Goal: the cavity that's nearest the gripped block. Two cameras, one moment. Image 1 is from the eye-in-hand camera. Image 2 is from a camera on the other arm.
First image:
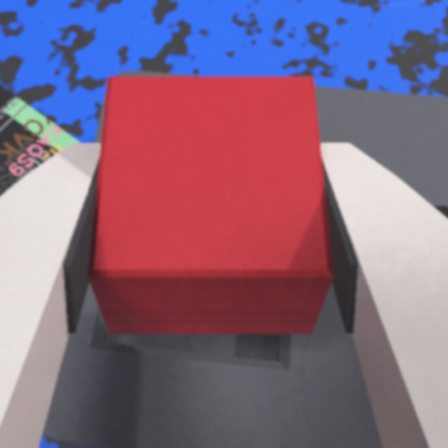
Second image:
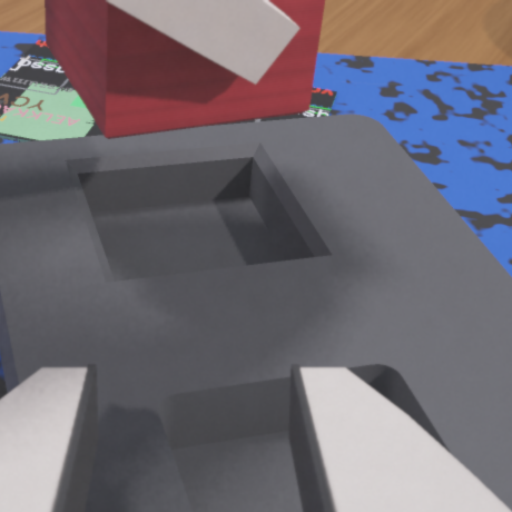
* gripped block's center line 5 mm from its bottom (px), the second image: (173, 51)
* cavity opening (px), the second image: (191, 205)
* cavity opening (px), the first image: (200, 262)
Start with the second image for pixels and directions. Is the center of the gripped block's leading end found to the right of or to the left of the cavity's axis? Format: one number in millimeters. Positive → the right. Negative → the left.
-4.5
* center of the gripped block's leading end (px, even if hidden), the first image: (210, 240)
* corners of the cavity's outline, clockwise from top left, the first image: (131, 179), (288, 194), (279, 359), (101, 339)
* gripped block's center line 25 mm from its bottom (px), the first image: (210, 174)
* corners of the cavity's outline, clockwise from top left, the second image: (77, 164), (253, 148), (317, 249), (115, 273)
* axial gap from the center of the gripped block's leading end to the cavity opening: 26.7 mm
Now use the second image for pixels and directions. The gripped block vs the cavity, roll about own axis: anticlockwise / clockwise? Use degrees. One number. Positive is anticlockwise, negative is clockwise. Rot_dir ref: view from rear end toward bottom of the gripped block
+6
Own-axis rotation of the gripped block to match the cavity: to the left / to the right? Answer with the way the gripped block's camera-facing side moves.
left
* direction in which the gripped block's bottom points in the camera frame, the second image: [-0.07, 0.80, 0.59]
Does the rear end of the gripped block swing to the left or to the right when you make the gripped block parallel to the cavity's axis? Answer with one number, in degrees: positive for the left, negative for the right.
+1
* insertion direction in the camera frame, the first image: [0.01, 0.57, 0.82]
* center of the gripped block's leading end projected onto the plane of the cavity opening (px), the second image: (165, 217)
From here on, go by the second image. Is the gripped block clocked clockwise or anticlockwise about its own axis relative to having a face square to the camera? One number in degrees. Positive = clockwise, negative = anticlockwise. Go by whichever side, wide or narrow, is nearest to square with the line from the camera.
-22
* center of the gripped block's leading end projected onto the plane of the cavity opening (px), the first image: (211, 290)
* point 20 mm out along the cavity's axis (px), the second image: (197, 106)
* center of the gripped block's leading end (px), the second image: (171, 80)
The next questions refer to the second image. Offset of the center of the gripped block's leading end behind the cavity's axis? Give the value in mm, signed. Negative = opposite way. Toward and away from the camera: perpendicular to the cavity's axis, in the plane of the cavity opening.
-4.4
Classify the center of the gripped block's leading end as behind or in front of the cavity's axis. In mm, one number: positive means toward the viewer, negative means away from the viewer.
+4.4
